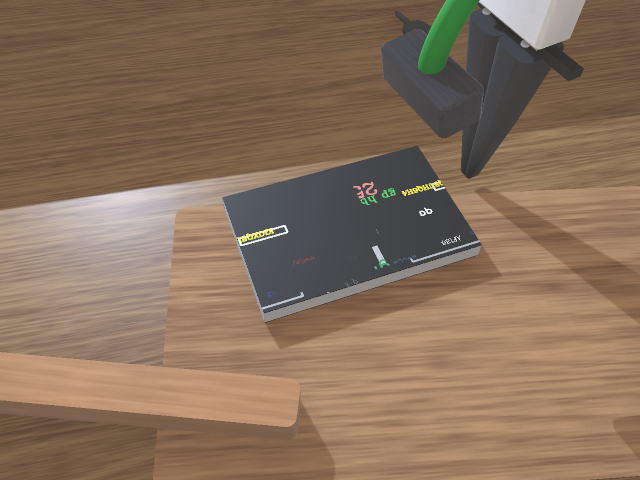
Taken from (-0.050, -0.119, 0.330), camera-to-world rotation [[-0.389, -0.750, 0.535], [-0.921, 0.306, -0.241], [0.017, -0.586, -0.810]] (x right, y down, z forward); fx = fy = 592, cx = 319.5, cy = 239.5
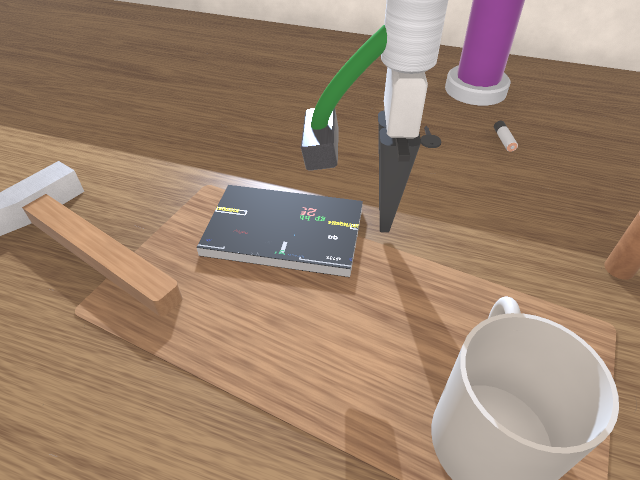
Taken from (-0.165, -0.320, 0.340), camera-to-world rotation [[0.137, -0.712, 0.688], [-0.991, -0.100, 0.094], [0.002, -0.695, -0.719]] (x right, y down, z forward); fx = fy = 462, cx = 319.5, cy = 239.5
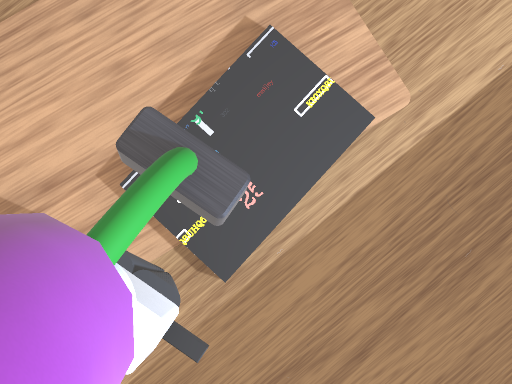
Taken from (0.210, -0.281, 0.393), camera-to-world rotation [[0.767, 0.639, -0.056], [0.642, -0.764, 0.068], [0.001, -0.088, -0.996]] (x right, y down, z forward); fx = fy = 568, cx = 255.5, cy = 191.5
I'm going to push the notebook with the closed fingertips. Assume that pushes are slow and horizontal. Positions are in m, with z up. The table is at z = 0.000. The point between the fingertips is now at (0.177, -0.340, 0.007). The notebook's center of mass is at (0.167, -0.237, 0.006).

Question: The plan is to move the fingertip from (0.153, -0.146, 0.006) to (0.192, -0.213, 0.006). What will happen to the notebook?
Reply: It slides, and turns clockwise by about 15° (seen from above).
